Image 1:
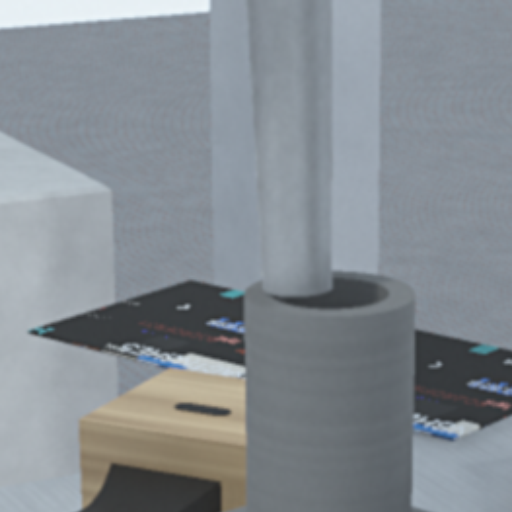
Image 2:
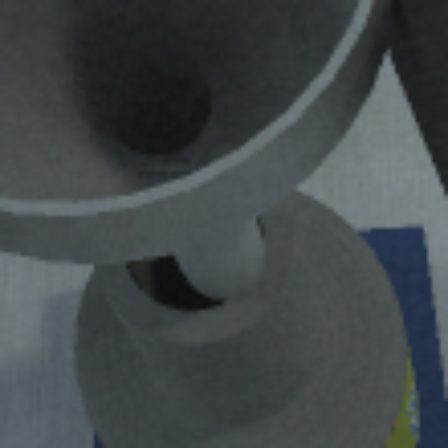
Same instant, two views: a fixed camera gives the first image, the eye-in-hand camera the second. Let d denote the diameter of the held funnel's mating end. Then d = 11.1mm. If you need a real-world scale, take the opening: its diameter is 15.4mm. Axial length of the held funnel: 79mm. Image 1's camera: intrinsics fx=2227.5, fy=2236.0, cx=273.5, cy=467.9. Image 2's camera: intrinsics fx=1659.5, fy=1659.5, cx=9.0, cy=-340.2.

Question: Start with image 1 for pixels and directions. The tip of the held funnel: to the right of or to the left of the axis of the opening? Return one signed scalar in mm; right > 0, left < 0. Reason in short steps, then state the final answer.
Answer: Bottom at (297, 288), opening at (329, 293)
Gap along the axis ≈ 0.6 mm
Pushed straight in, it lands at (297, 292)
Its miss has a component of 32.3 px left
Scale that way ≈ 7.77 px/mm
Offset = 32.3 / 7.77 = 4.2 mm
Answer: -4.2
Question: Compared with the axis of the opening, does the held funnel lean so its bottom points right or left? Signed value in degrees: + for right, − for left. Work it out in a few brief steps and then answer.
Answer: Bottom at (297, 288)
30 mm back along its center line: (290, 52)
If it were straight, that would be at (297, 53)
The difference has a component of 6.2 px left
At about 8.05 px/mm, that's 6.2 / 8.05 = 0.8 mm
Its upper end leans asin(0.8 / 30) = 2° that way, so its bottom points right
Answer: 2
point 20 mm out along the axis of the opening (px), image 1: (330, 138)
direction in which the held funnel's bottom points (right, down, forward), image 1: [0.03, 0.95, 0.31]
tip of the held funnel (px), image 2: (223, 257)
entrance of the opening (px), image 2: (191, 238)
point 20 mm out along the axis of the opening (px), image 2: (160, 166)
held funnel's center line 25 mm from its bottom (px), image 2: (189, 176)
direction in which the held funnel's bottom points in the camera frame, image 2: [0.23, 0.58, 0.78]
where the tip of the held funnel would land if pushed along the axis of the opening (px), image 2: (224, 258)
